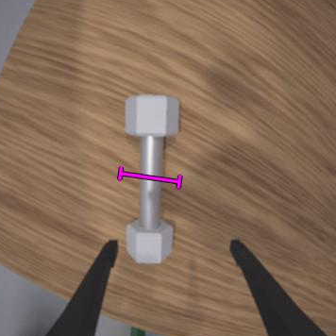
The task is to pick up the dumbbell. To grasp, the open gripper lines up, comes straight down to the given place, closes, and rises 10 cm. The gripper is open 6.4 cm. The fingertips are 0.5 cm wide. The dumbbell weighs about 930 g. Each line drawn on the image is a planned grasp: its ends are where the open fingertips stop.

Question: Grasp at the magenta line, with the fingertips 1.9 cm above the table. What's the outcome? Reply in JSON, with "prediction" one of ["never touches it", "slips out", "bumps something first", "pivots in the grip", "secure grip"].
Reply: {"prediction": "secure grip"}
